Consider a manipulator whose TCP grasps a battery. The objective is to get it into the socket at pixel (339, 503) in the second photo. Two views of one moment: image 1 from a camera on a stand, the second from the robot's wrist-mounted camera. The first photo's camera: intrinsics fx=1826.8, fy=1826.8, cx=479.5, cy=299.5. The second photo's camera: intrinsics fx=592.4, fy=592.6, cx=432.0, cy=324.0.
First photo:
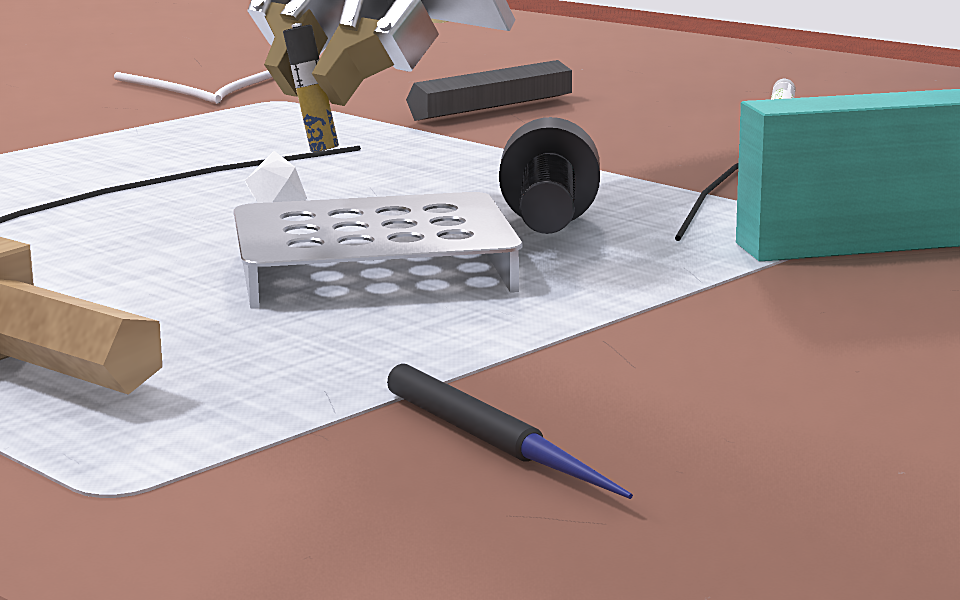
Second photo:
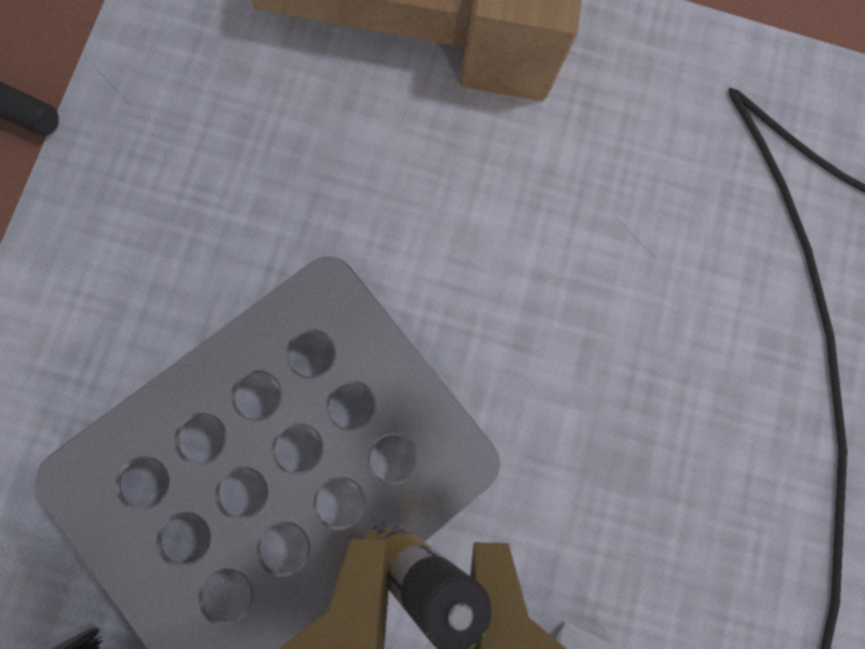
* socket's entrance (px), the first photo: (345, 213)
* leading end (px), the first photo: (324, 149)
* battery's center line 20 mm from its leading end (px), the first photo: (312, 94)
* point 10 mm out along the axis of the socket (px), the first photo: (344, 186)
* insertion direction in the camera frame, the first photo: [0.01, 0.95, 0.31]
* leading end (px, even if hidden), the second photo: (387, 546)
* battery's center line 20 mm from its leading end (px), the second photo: (412, 570)
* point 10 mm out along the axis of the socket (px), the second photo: (335, 508)
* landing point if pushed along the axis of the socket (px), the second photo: (388, 529)
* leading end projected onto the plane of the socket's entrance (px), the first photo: (327, 205)
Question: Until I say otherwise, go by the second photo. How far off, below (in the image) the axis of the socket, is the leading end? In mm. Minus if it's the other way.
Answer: +6.3
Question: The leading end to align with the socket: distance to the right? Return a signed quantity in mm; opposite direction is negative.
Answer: -12.1
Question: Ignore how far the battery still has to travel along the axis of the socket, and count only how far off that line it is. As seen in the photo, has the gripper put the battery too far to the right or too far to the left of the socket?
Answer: It has put it too far to the right.
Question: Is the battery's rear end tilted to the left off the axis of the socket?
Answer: no
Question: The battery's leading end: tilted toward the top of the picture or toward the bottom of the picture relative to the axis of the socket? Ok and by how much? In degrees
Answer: 1° up
